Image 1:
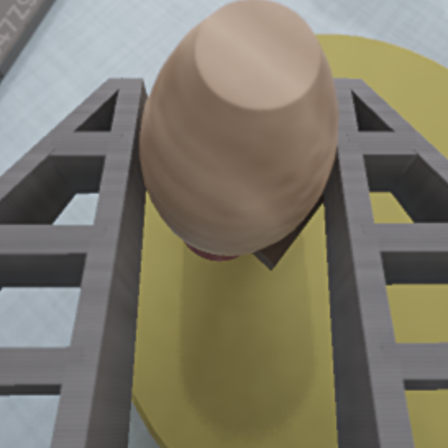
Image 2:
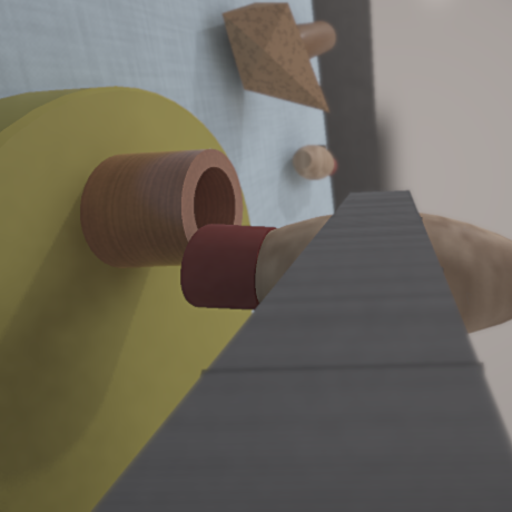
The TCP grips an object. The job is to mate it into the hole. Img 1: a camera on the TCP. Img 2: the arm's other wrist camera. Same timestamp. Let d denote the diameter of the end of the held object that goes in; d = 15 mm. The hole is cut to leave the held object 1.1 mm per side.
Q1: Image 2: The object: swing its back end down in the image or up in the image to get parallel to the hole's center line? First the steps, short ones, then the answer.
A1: Leading end at (203, 264)
50 mm back along its center line: (474, 276)
If it were straight, that would be at (475, 253)
The difference has a component of 24.5 px down in the image
At about 5.66 px/mm, that's 24.5 / 5.66 = 4.3 mm
Its back end leans asin(4.3 / 50) = 5° that way, so its leading end points up in the image
Answer: Up
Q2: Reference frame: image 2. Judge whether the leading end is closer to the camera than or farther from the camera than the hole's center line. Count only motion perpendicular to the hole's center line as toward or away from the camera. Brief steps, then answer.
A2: Image 2: leading end at (203, 264), hole at (216, 206)
Image 1: leading end at (219, 215), hole at (242, 140)
Let g be the gap along the axis, d the offset away from image 2's camera, and s the offset downward in image 2
s ≈ 11.5 mm
In image 2 it looks -2.5 mm out along the axis: 0.88 g + 0.48 d - 0.03 s = -2.5
In image 1 it looks -3.5 mm across the axis (right is positive): 0.86 d + 0.51 s = -3.5
Solving: g = 3.5 mm, d = -10.9 mm
Answer: Closer
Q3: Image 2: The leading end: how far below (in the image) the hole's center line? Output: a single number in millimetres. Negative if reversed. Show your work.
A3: Leading end at (203, 264), hole at (216, 206)
Gap along the axis ≈ 3.5 mm
Pushed straight in, it lands at (184, 265)
Its miss has a component of 57.7 px down in the image
Scale that way ≈ 5.01 px/mm
Offset = 57.7 / 5.01 = 11.5 mm
Answer: 11.5
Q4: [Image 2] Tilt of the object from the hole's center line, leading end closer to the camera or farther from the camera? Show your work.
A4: Leading end at (203, 264)
50 mm back along its center line: (474, 276)
If it were straight, that would be at (475, 253)
The difference has a component of 1.8 px farther from the camera
At about 0.96 px/mm, that's 1.8 / 0.96 = 1.9 mm
Its back end leans asin(1.9 / 50) = 2° that way, so its leading end points closer to the camera
Answer: Closer
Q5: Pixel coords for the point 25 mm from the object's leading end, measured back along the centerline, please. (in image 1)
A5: (229, 172)
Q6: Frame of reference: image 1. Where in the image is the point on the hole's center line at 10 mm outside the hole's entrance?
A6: (242, 118)
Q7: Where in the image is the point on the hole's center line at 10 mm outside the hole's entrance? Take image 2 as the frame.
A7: (261, 203)
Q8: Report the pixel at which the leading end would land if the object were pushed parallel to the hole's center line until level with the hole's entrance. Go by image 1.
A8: (220, 221)
